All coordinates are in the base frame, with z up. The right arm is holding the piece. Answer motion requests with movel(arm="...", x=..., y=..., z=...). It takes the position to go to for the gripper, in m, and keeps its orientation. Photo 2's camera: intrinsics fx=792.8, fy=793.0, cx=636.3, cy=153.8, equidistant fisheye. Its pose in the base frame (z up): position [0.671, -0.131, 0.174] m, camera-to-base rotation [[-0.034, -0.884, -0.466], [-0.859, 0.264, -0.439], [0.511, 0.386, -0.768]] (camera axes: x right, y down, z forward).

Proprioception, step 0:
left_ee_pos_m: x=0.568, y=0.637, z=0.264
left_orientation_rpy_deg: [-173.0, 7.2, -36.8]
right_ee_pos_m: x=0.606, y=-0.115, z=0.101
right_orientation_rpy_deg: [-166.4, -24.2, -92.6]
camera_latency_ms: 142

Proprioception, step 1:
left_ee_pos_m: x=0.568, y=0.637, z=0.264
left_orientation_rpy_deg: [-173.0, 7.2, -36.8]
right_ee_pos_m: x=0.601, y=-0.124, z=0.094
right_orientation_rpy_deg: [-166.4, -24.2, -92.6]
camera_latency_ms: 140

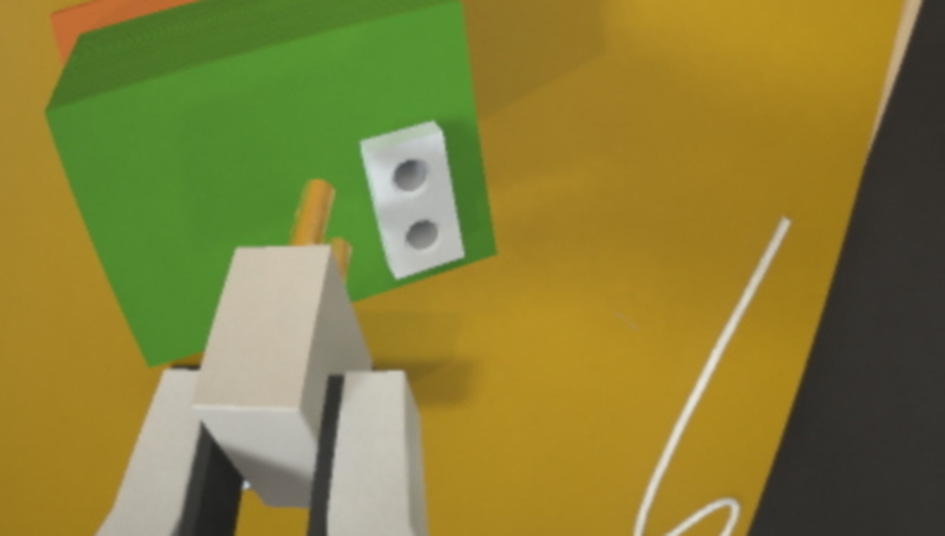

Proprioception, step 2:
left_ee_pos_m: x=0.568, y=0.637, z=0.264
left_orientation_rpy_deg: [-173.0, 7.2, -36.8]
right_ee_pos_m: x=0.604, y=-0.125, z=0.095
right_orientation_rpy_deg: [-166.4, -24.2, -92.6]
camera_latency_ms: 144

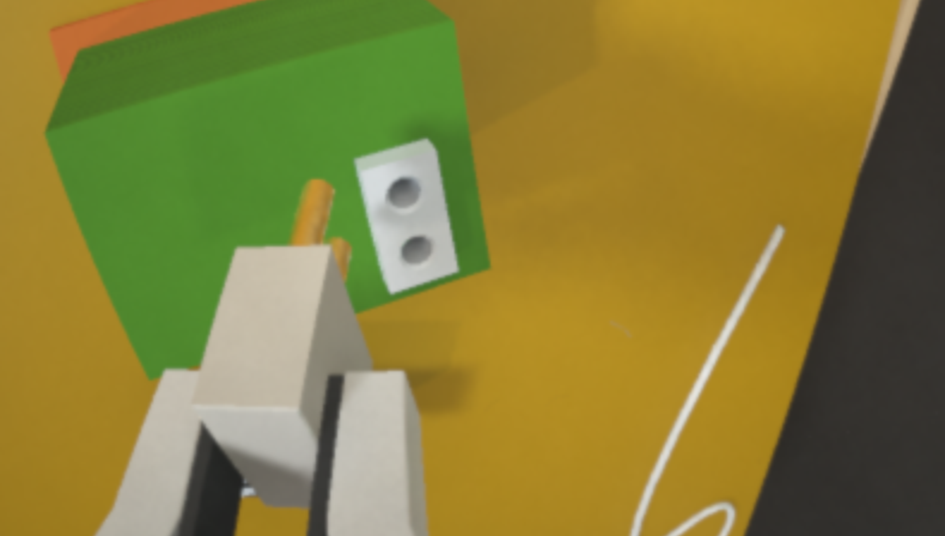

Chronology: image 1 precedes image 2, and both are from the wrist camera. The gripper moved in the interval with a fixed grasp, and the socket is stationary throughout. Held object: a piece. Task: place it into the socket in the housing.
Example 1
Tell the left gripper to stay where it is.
movel(arm="left", x=0.568, y=0.637, z=0.264)
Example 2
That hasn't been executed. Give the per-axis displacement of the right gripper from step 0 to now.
x=-0.002, y=-0.010, z=-0.006
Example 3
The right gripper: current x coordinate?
0.604 m
